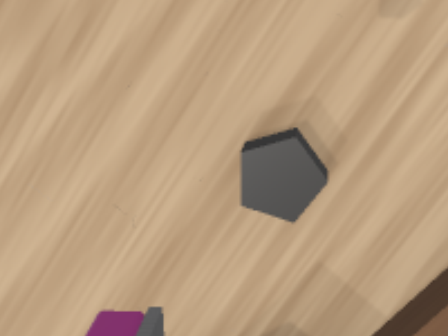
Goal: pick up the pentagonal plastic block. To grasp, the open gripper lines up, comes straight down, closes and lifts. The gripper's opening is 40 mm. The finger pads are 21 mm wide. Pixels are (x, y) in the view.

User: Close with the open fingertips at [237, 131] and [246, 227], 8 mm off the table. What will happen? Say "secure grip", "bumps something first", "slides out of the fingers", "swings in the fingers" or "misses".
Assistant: secure grip
